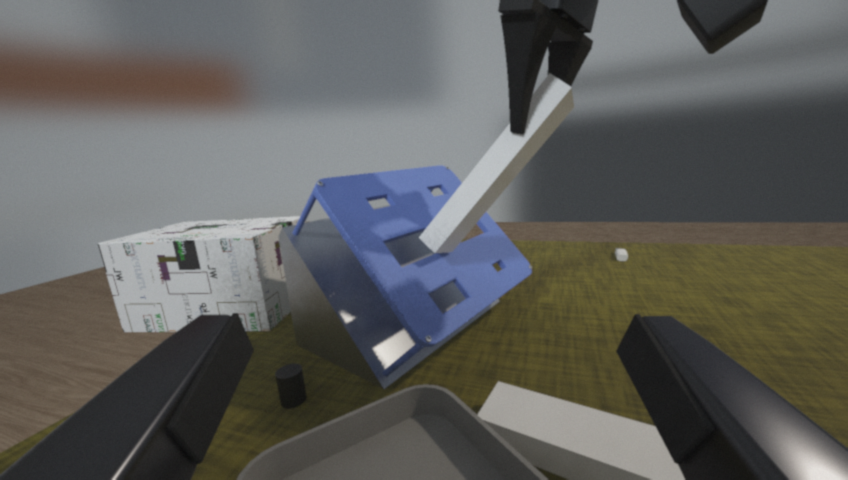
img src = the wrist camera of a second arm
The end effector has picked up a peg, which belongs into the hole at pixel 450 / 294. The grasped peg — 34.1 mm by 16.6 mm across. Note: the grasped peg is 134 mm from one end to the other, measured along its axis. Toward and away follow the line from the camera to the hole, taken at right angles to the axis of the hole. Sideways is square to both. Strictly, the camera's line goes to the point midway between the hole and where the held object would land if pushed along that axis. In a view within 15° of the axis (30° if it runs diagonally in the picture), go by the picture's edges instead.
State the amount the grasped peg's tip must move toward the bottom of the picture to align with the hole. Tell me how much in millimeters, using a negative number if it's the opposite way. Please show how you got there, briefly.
Tip at (436, 245), hole at (450, 294)
Gap along the axis ≈ 7.1 mm
Pushed straight in, it lands at (431, 250)
Its miss has a component of 44.7 px toward the top of the picture
Scale that way ≈ 1.36 px/mm
Offset = 44.7 / 1.36 = 32.9 mm
Answer: 32.9
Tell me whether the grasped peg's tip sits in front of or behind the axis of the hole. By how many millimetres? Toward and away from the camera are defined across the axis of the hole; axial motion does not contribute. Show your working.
Tip at (436, 245), hole at (450, 294)
Gap along the axis ≈ 7.1 mm
Pushed straight in, it lands at (431, 250)
Its miss has a component of 17.2 px away from the viewer
Scale that way ≈ 0.86 px/mm
Offset = 17.2 / 0.86 = 20.0 mm
Answer: behind, 20.0 mm
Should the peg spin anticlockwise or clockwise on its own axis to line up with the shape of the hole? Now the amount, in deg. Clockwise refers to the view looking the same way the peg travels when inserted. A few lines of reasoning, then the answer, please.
Across its tip, its midline runs from (428, 237) to (443, 252)
Matched to the hole, that would run from (428, 237) to (443, 252)
So it's rolled about 0°
Answer: 0°
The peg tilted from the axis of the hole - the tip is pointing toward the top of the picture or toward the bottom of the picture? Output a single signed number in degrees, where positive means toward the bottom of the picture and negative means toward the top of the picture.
5
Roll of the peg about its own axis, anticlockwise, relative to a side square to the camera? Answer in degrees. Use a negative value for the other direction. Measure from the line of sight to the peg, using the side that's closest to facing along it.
-18
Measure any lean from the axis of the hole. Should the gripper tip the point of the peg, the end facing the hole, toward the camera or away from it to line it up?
Away from it
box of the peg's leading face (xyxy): [418, 237, 452, 253]
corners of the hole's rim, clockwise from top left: (428, 293), (456, 277), (470, 295), (443, 313)
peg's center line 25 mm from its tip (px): (457, 219)
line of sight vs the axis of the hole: 49°
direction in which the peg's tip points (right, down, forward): [-0.60, 0.75, 0.28]
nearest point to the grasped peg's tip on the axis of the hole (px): (456, 289)
